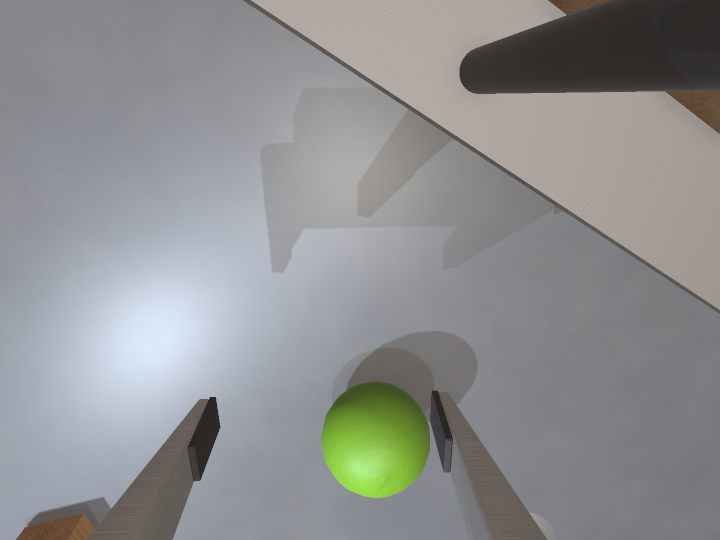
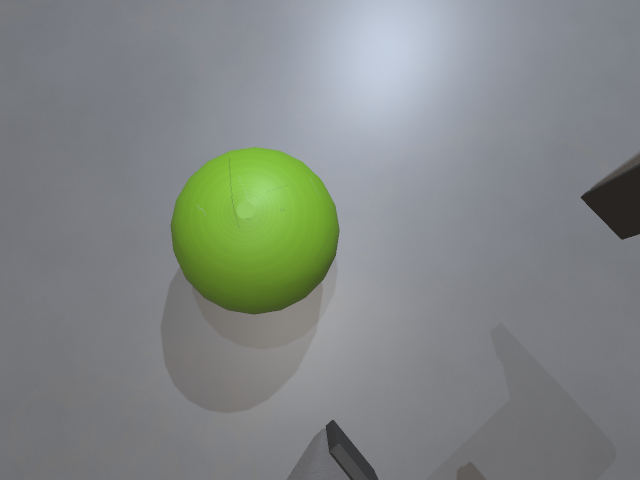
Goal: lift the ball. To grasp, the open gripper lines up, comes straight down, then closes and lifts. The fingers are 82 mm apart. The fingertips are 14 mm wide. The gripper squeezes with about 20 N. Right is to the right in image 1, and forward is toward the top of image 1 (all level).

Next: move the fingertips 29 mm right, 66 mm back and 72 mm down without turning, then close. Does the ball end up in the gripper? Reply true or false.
true
